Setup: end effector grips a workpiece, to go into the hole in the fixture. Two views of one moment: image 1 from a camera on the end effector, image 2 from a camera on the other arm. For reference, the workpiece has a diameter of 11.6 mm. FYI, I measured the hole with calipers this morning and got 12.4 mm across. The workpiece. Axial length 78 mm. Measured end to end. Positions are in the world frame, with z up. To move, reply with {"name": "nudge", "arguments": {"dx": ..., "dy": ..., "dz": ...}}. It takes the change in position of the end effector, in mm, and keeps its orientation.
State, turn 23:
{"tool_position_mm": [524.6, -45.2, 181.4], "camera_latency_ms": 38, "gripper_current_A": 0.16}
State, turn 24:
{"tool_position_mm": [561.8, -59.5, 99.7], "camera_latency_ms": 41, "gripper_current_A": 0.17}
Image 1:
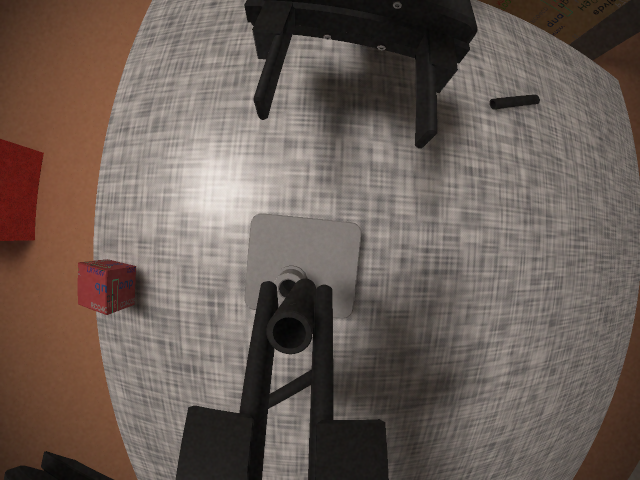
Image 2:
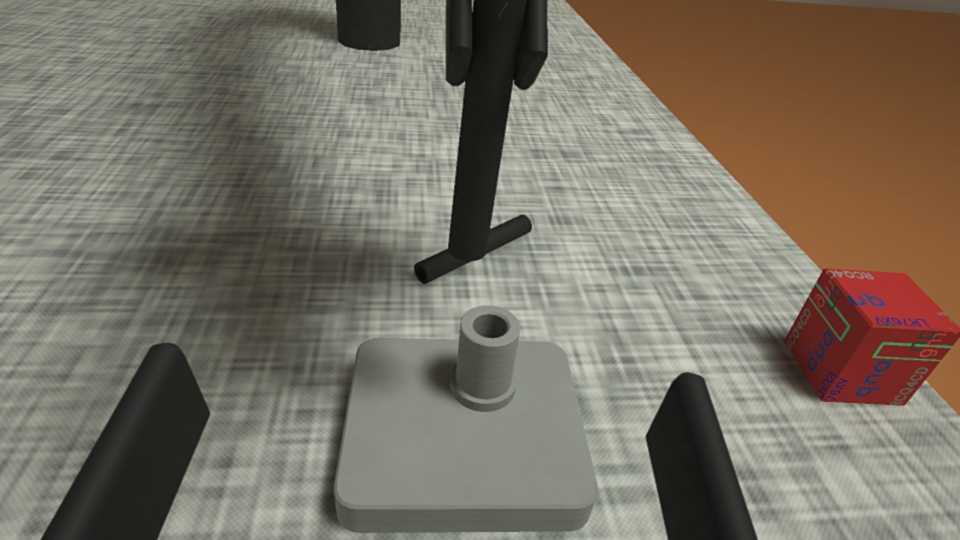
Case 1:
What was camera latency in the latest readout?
41 ms
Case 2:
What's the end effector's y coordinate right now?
-59.5 mm
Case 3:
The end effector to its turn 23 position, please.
{"name": "nudge", "arguments": {"dx": -37.2, "dy": 14.3, "dz": 81.7}}
